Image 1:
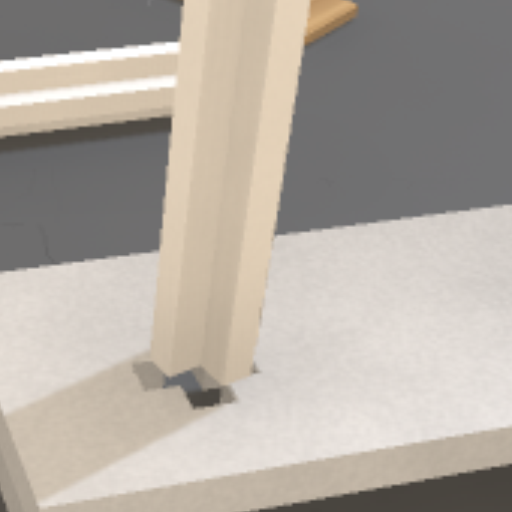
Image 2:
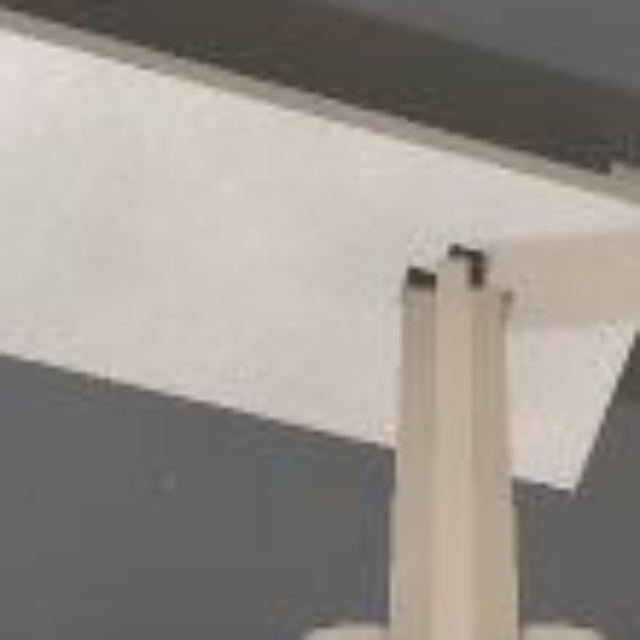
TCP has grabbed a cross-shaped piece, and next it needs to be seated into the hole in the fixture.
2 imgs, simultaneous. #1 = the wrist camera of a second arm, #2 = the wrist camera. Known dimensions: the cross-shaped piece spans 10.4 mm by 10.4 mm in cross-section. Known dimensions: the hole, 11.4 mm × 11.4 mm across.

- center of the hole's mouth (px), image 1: [194, 366]
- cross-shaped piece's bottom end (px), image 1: [203, 357]
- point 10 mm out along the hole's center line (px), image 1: [204, 282]
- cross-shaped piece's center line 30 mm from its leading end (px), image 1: [239, 70]
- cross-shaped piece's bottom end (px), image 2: [453, 300]
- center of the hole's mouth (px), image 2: [456, 298]
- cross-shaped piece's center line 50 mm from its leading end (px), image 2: [453, 588]
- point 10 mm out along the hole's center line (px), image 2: [456, 346]
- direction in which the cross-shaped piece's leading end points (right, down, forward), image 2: [0.00, -0.65, 0.76]
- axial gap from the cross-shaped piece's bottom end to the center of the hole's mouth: 1.5 mm
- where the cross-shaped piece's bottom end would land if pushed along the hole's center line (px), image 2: [453, 293]
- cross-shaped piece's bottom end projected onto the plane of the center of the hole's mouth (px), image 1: [201, 369]
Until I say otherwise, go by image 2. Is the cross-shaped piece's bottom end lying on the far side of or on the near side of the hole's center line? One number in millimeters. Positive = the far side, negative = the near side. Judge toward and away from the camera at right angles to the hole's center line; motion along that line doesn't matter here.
-0.6
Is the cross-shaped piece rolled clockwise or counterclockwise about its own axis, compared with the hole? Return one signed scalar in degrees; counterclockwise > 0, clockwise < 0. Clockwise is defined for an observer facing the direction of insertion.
16
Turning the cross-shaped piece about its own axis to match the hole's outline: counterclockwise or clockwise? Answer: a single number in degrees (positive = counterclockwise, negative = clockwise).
-16
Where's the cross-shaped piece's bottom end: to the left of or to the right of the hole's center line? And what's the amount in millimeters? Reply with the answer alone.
left, 0.4 mm
